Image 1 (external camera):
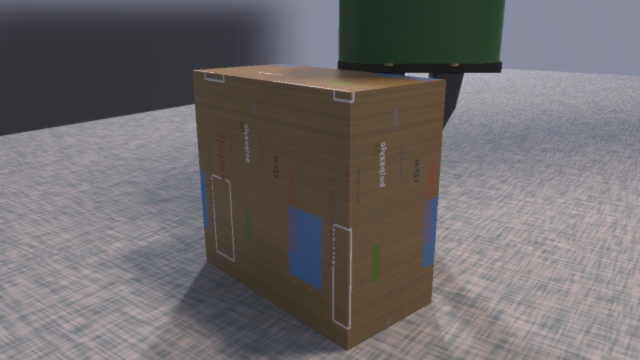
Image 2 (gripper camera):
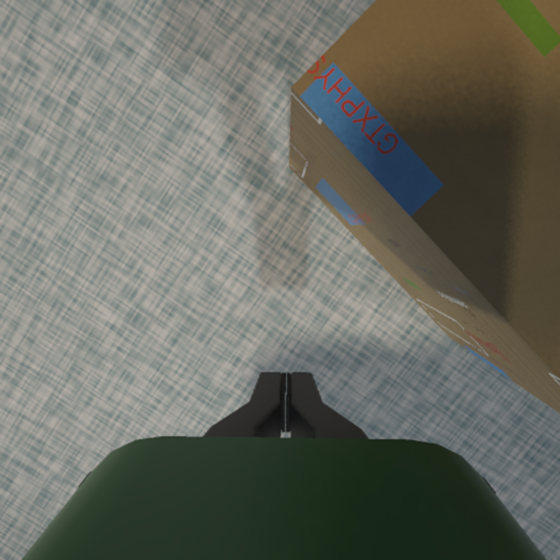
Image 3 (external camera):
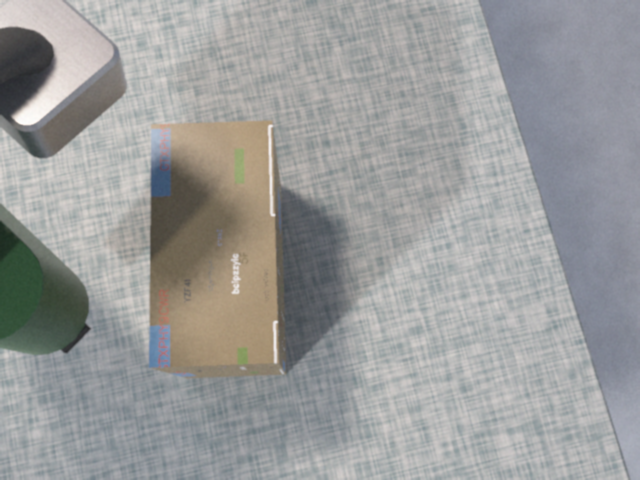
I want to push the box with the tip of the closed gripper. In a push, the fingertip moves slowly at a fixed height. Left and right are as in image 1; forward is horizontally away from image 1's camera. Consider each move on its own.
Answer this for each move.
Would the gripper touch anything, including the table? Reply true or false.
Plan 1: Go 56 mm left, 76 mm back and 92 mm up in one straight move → true
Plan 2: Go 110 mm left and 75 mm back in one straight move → true
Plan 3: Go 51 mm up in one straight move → false
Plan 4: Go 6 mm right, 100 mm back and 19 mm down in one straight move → true
